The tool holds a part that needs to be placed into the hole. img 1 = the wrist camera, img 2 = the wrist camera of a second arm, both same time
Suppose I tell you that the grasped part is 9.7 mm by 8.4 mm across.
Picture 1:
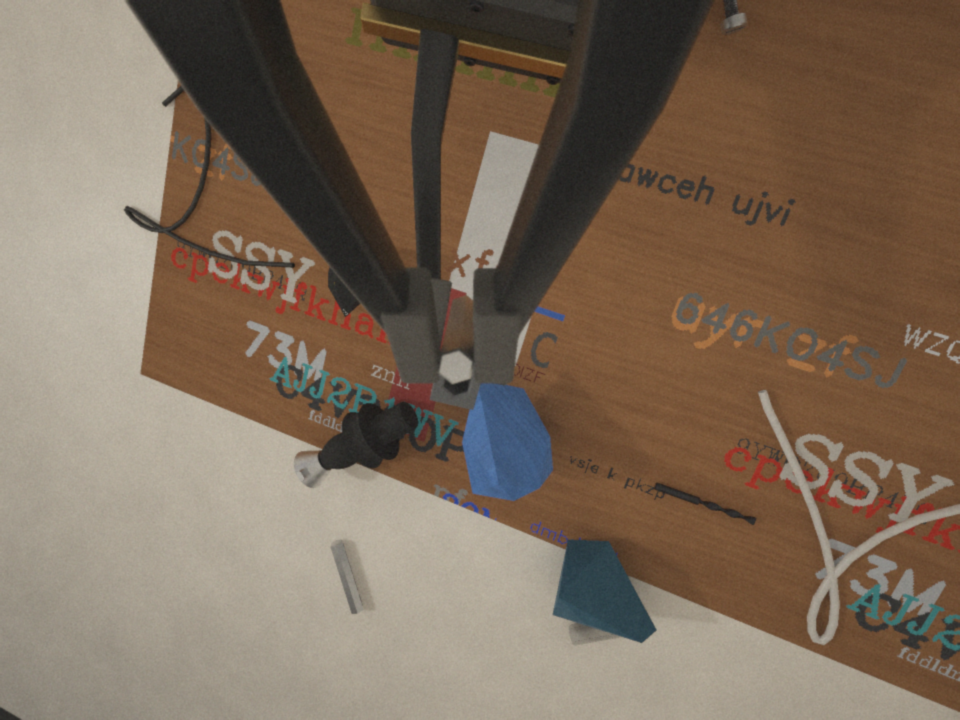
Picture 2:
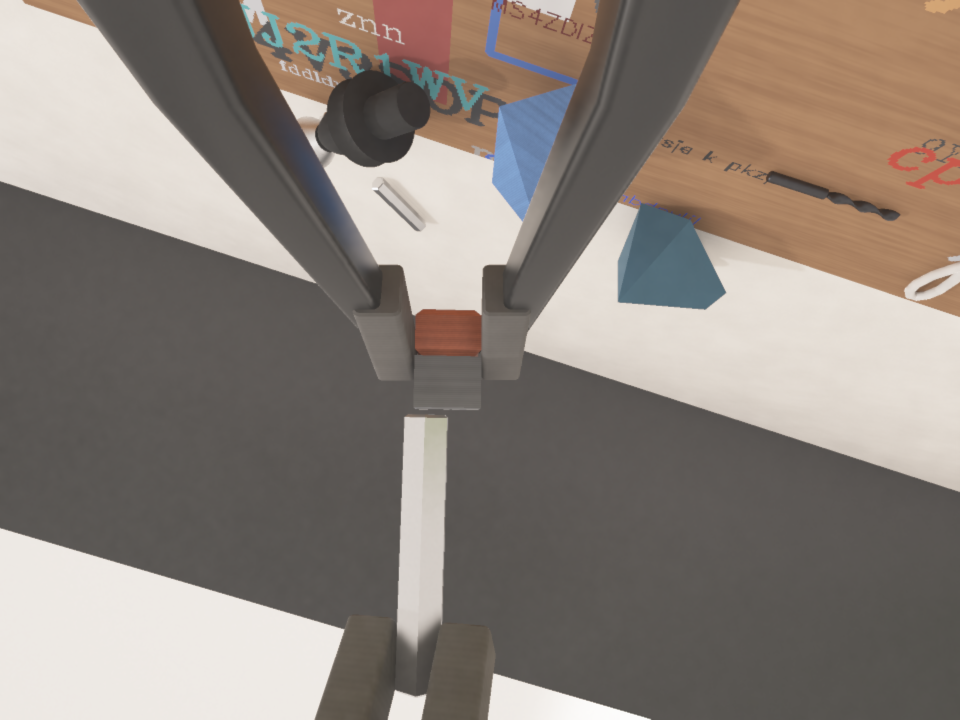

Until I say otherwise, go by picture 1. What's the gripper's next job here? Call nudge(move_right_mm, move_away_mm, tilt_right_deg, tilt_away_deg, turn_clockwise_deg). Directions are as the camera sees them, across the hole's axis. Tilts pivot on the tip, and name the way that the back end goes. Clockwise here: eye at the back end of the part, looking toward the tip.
nudge(0.4, 27.3, 1, 0, 3)
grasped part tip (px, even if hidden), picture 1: (464, 308)
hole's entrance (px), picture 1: (457, 383)
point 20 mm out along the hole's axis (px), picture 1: (454, 408)
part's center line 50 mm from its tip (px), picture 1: (456, 363)
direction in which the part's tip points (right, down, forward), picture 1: [0.01, -0.35, 0.94]
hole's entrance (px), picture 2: (447, 409)
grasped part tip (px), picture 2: (426, 414)
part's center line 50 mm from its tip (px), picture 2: (418, 674)
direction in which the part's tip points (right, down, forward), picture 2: [0.02, -1.00, 0.09]
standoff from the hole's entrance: 1.3 mm
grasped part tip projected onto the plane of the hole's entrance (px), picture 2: (427, 408)
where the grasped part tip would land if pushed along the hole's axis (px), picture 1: (464, 307)
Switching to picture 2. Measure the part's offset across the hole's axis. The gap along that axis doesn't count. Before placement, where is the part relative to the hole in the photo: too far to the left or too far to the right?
It's too far to the left.
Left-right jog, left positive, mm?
-4.4 mm
